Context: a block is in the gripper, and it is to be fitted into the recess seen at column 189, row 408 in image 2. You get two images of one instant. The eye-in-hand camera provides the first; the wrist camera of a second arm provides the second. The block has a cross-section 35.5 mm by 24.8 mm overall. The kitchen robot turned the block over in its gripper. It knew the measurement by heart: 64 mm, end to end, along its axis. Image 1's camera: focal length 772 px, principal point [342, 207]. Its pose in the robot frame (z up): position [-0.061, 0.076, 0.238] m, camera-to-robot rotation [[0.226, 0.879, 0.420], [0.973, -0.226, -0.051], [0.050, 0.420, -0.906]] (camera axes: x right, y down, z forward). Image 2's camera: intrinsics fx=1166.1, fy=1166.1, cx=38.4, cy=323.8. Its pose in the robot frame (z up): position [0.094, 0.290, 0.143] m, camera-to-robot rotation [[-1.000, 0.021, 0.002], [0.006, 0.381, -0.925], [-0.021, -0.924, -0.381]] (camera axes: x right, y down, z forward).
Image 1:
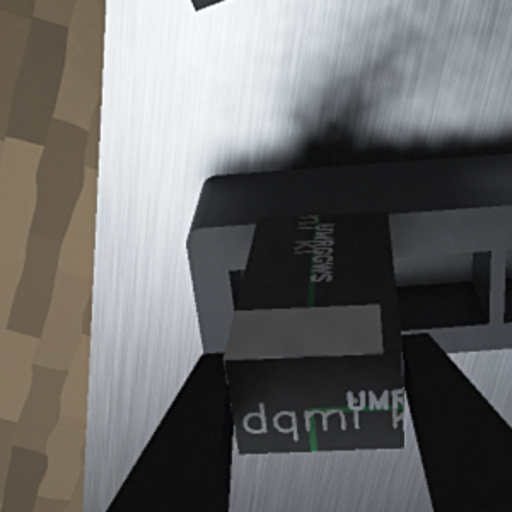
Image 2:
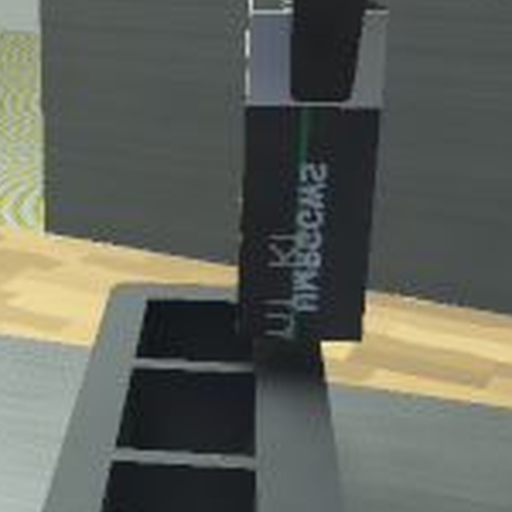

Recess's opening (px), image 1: [430, 293]
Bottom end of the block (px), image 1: [325, 254]
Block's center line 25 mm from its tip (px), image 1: [323, 302]
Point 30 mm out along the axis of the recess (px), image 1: [447, 351]
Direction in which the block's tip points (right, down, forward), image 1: [0.01, -0.43, 0.90]
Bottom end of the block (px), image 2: [294, 312]
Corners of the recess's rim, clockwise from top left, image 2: [132, 366], [255, 372], [256, 457], [114, 448]
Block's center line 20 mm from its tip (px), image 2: [300, 221]
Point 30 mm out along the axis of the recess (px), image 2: [193, 264]
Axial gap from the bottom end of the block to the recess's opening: 9.2 mm
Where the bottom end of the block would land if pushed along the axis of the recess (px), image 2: [292, 351]
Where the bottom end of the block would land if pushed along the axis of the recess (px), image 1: [324, 239]
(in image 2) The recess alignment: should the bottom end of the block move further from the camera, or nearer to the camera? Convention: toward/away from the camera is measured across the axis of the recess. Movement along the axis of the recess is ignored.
Nearer
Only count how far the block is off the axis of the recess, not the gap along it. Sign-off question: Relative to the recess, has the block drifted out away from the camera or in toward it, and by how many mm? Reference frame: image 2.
Out away from the camera, 30.8 mm
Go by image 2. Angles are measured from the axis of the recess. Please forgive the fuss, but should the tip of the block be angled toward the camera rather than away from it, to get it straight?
No
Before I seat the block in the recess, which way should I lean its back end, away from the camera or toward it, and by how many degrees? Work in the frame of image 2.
Toward the camera, by 3 degrees.
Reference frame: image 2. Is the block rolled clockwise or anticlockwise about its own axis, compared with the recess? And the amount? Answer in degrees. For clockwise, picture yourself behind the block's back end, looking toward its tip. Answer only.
0°
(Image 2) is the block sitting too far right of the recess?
yes
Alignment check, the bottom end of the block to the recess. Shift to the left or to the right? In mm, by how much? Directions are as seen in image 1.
27.6 mm right
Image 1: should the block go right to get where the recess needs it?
yes
